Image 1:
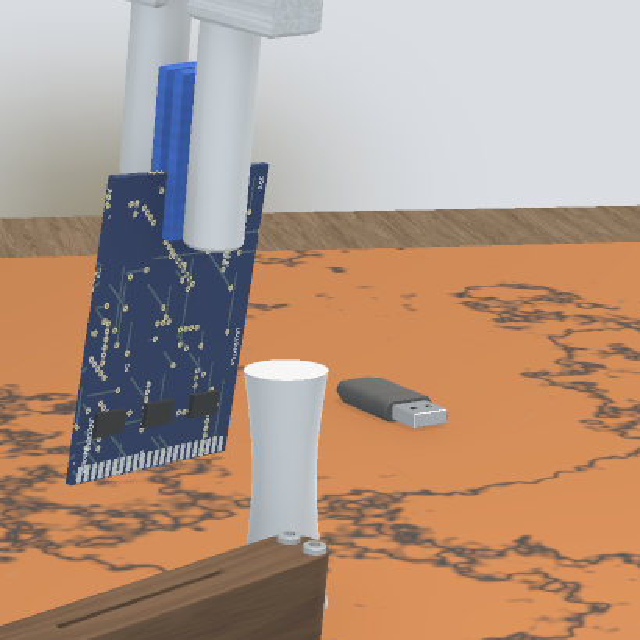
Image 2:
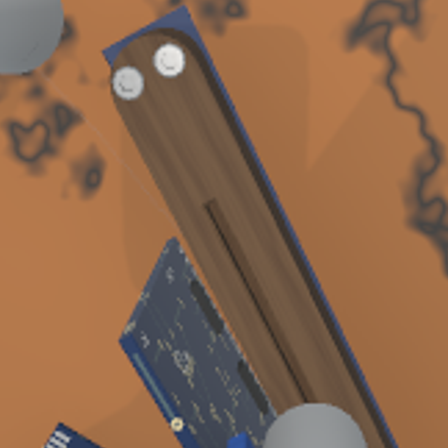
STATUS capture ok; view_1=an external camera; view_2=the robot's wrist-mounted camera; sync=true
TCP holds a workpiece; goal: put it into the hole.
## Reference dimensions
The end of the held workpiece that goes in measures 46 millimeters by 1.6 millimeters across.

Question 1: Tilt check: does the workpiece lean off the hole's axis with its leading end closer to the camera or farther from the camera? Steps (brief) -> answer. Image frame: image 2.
If it were straight, the workpiece would be seen about 19° from end-on
It's seen about 15° from end-on
Its rear end leans 19 - 15 = 4° closer to the camera, so its leading end points farther from the camera
Answer: farther

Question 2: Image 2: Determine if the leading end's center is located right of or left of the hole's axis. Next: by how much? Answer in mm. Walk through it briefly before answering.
Leading end at (243, 364), hole at (267, 317)
Gap along the axis ≈ 27.8 mm
Pushed straight in, it lands at (243, 314)
Its miss has a component of 23.6 px left
Scale that way ≈ 5.39 px/mm
Offset = 23.6 / 5.39 = 4.4 mm
Answer: 4.4 mm left

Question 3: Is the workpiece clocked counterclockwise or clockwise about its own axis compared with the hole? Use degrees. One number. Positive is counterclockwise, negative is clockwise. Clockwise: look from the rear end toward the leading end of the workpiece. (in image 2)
+3

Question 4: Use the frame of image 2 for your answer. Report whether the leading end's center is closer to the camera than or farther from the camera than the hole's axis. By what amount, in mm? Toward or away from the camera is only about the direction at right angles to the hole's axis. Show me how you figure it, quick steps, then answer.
Image 2: leading end at (243, 364), hole at (267, 317)
Image 1: leading end at (148, 467), hole at (142, 596)
Let g be the gap along the axis, d the offset away from image 2's camera, and s the offset to the right in image 2
s ≈ -4.4 mm
In image 2 it looks 7.1 mm out along the axis: 0.29 g + 0.96 d + 0.04 s = 7.1
In image 1 it looks 27.2 mm out along the axis: 0.92 g - 0.14 d - 0.38 s = 27.2
Solving: g = 27.6 mm, d = -0.8 mm
Answer: 0.8 mm closer

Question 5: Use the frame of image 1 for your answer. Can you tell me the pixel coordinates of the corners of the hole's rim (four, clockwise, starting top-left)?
(54, 623), (217, 568), (223, 571), (61, 626)

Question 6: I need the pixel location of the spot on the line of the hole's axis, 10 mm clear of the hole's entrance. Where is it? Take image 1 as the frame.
(145, 553)

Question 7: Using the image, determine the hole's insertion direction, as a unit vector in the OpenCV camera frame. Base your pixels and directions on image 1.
[-0.14, 0.96, 0.26]

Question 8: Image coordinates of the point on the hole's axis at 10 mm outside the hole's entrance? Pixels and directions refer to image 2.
(268, 334)

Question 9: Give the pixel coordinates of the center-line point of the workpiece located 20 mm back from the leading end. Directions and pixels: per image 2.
(241, 399)

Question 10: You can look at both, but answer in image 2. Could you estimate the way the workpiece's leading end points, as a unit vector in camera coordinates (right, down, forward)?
[0.01, -0.35, 0.94]

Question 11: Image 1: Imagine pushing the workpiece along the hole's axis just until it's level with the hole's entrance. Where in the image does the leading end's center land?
(138, 588)

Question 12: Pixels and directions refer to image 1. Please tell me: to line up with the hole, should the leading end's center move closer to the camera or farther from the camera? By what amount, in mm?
4.4 mm closer

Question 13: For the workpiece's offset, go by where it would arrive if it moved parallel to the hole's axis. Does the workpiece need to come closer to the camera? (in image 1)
Yes.
